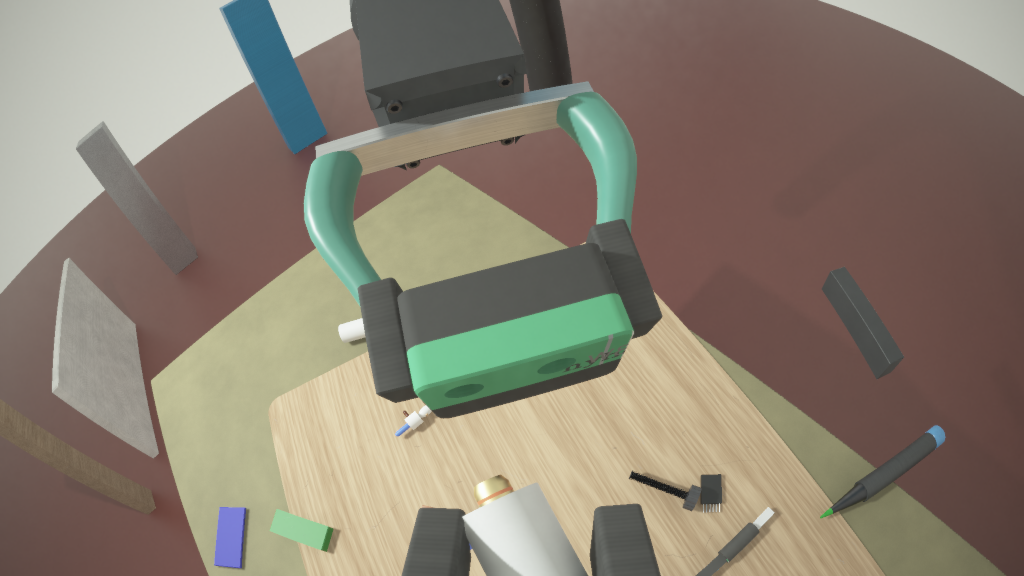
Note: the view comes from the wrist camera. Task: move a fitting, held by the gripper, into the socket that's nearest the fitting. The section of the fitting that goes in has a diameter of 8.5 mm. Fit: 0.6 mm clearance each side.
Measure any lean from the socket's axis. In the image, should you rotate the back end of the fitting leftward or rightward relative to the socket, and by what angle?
Leftward, 11°
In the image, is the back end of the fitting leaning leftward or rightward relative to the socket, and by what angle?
Rightward, 11°
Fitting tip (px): x=487, y=481
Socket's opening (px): x=464, y=391
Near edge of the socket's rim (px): x=462, y=385
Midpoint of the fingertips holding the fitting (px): x=530, y=535
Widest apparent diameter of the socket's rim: 40 px
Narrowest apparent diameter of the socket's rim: 11 px
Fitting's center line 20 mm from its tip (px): x=528, y=559
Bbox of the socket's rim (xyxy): [444, 383, 484, 398]
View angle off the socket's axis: 74 degrees
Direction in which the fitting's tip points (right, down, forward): [-0.45, -0.78, 0.43]
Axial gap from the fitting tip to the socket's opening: 22.0 mm
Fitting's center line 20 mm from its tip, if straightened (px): x=510, y=565
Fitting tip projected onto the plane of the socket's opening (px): x=464, y=390
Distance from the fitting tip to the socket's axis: 0.2 mm
